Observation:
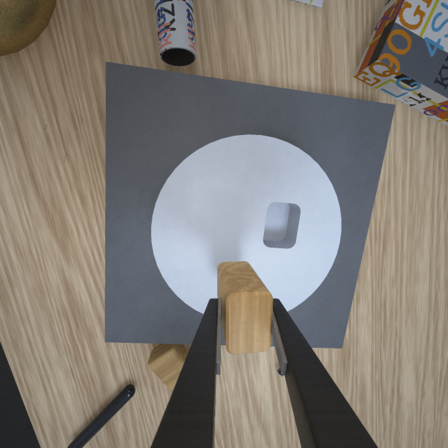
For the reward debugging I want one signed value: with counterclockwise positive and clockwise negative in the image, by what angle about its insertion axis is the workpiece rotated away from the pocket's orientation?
6°
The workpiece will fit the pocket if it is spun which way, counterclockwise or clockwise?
clockwise
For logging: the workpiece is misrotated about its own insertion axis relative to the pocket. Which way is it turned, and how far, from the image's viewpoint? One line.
counterclockwise 6 degrees
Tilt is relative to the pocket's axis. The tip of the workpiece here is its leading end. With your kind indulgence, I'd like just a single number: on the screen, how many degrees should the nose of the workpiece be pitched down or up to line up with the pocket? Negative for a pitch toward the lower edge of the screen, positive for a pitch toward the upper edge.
+2°
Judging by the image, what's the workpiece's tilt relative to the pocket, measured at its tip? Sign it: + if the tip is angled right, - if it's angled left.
-2°
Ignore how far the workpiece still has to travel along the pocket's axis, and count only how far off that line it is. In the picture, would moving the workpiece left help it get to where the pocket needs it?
No
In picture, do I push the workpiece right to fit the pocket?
Yes
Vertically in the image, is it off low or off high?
Low
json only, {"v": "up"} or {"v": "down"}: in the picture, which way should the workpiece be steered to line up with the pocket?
{"v": "up"}
